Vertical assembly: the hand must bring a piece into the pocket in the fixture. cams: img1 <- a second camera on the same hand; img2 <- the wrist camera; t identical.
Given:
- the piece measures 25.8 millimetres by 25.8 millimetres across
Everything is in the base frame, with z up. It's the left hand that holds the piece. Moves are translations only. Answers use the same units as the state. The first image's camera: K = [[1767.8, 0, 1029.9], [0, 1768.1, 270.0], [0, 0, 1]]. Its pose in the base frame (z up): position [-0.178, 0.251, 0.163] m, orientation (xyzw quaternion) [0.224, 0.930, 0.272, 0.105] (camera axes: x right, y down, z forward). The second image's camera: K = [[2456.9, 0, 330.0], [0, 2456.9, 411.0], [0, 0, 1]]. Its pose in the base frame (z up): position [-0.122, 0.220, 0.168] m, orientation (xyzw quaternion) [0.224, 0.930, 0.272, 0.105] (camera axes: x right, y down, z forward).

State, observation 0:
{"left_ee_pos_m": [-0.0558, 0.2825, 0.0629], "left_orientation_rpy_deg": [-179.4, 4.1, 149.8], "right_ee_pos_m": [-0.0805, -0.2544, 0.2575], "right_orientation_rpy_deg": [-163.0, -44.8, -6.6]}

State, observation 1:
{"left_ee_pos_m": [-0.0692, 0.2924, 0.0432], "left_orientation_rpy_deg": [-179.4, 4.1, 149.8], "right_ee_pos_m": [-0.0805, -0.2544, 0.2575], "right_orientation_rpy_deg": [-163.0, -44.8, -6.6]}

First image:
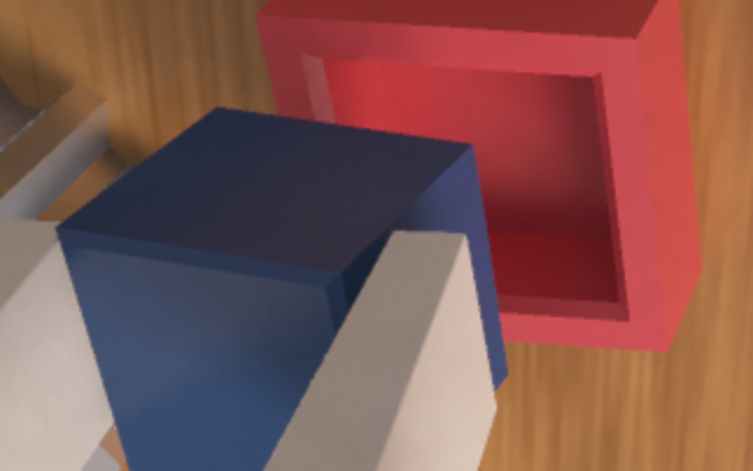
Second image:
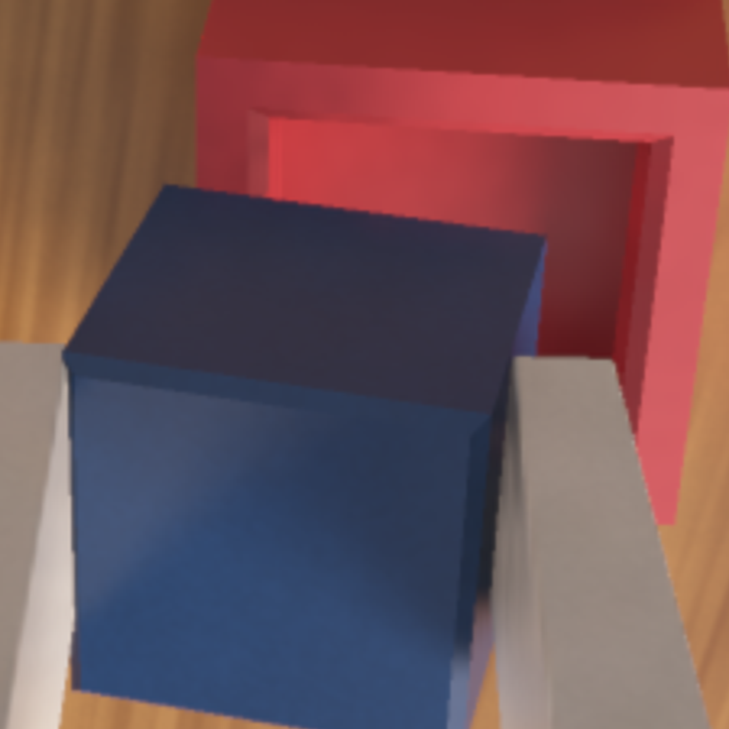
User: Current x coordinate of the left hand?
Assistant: -0.0692 m
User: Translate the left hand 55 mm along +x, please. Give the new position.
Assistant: [-0.0142, 0.2924, 0.0432]
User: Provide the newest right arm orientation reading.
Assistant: [-163.0, -44.8, -6.6]
